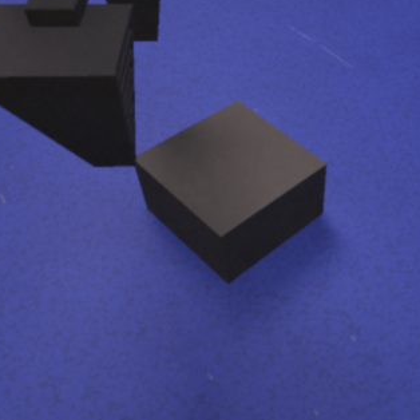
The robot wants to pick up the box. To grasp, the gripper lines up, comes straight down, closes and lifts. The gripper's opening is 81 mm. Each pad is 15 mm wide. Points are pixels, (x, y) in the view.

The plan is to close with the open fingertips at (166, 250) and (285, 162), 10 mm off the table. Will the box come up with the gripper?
Yes
